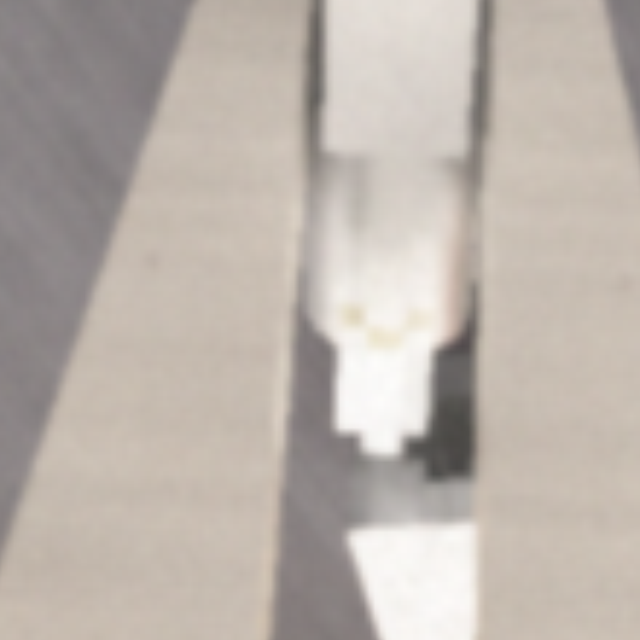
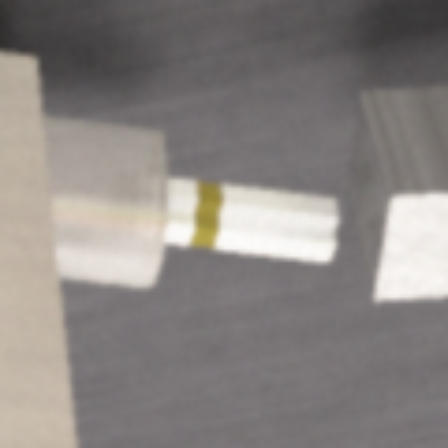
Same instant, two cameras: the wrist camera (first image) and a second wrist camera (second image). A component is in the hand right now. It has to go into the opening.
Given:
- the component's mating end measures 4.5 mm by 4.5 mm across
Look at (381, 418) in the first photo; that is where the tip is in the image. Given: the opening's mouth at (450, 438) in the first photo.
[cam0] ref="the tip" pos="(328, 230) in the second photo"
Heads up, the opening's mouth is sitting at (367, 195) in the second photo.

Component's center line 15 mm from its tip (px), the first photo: (391, 227)
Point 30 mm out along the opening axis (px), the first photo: (354, 71)
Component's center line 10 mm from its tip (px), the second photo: (192, 213)
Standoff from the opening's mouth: 2.4 mm
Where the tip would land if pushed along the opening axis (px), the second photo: (363, 227)
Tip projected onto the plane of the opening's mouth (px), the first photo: (389, 444)
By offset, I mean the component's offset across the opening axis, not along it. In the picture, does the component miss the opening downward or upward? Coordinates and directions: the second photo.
It misses downward in the picture.
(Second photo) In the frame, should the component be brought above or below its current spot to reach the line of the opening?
Above
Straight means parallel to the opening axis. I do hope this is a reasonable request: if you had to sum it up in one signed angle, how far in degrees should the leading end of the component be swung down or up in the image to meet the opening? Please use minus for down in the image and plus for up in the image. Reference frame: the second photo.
+10°
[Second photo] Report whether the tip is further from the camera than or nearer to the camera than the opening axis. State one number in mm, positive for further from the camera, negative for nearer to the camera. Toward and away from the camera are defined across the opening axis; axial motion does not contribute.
2.3
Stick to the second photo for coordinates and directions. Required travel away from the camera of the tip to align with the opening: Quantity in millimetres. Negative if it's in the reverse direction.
-2.3
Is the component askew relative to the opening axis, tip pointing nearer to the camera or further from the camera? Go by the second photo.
Further
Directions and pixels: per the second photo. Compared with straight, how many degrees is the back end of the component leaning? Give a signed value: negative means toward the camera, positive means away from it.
-5°
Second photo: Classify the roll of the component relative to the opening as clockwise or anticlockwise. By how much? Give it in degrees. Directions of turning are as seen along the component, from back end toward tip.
0 deg
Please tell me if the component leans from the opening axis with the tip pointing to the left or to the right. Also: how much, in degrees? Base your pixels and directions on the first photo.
11 deg left
